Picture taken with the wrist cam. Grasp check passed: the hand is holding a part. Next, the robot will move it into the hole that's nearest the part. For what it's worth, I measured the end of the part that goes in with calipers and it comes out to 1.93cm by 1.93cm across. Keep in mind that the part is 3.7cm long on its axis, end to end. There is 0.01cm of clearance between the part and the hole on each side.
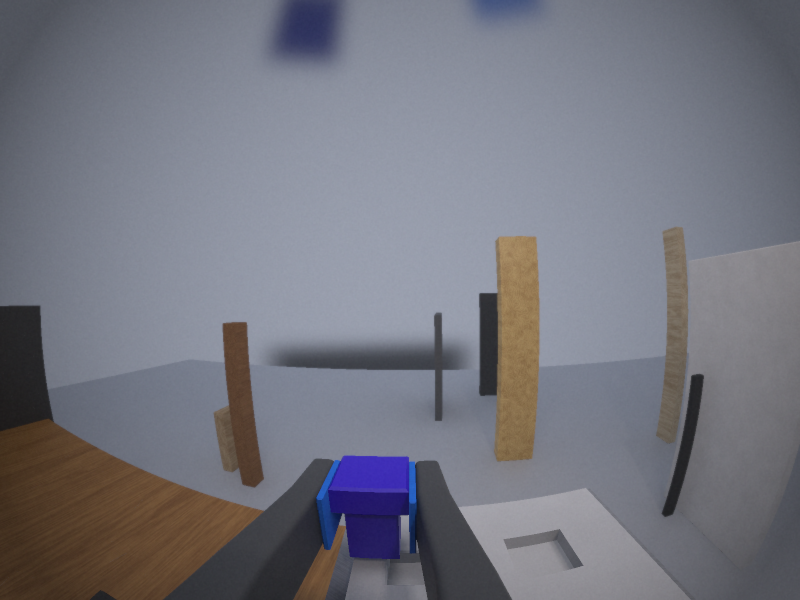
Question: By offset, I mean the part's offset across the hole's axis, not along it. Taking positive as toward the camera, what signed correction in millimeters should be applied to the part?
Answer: +9 mm
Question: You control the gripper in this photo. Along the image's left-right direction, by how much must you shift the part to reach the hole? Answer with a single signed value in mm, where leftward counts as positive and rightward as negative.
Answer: -14 mm
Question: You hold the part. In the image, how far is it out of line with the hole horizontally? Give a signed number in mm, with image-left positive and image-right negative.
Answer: +14 mm
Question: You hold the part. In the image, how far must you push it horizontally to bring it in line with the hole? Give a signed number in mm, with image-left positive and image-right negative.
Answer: -14 mm
